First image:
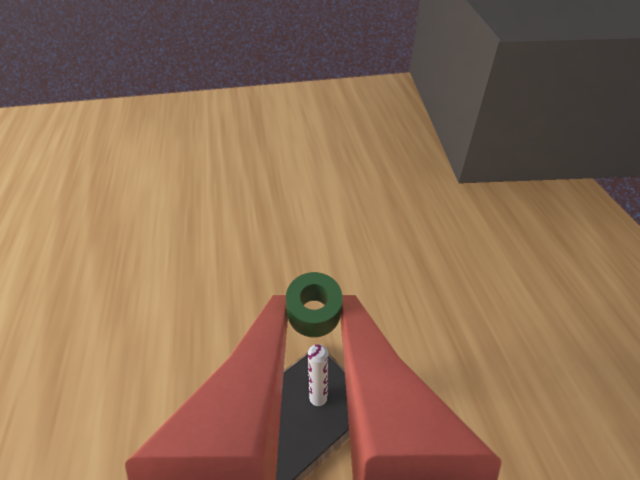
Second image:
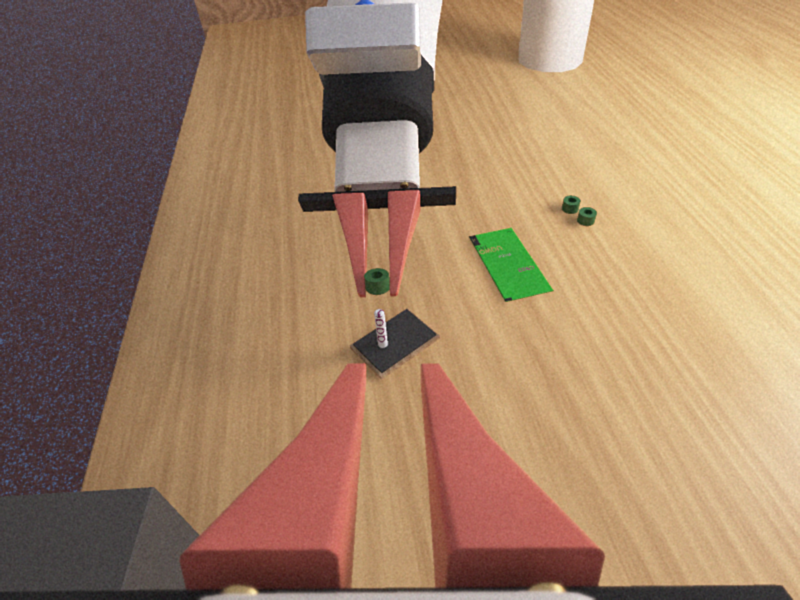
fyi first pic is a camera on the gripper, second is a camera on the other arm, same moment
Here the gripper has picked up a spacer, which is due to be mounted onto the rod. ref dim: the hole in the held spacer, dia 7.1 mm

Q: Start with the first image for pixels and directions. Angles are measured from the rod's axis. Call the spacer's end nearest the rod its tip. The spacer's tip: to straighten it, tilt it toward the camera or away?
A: Toward, by 9.3°.
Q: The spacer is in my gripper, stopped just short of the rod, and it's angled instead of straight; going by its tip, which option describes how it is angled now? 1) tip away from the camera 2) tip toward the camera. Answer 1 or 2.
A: 1
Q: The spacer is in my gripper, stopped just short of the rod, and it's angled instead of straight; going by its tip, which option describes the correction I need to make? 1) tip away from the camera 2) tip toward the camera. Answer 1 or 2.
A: 2
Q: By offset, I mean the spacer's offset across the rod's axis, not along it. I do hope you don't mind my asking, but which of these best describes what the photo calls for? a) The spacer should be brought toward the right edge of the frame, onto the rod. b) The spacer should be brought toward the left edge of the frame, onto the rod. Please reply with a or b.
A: a
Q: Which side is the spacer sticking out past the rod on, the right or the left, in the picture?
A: left
